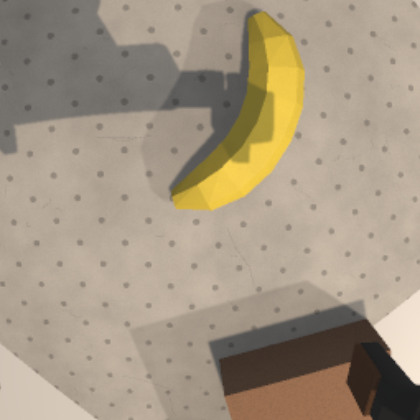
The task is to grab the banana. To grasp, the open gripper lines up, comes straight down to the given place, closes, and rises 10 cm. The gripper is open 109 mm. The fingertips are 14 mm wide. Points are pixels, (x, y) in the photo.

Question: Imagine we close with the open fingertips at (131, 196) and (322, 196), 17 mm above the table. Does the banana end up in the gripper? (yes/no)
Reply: no
